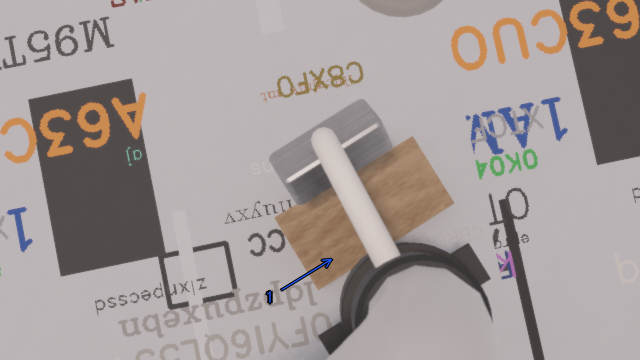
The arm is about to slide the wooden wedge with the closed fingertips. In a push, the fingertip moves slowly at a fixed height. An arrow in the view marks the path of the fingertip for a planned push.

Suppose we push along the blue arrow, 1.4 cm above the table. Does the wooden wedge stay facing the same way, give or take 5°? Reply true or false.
false

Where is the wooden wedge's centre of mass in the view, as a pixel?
(346, 222)
